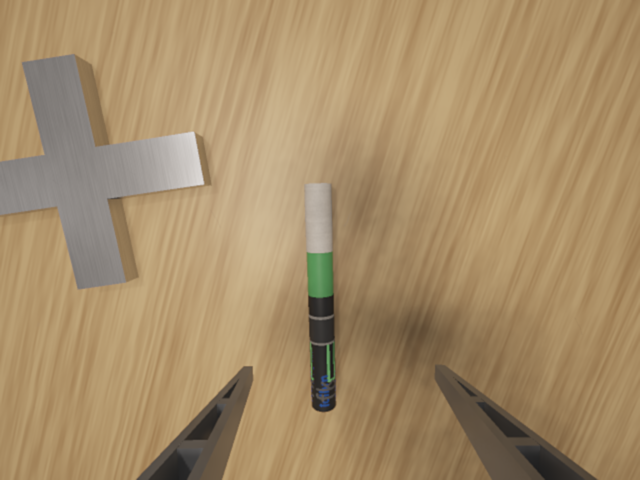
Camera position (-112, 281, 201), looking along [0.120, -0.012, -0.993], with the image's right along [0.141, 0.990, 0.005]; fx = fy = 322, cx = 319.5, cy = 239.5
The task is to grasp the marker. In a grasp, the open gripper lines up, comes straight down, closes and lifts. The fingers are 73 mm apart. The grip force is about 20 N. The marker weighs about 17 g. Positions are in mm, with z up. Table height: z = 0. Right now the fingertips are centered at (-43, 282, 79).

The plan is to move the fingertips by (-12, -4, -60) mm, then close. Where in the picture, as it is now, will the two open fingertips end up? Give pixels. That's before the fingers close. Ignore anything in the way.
(263, 300) and (388, 299)

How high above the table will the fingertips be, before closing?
19 mm

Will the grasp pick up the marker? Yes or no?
No
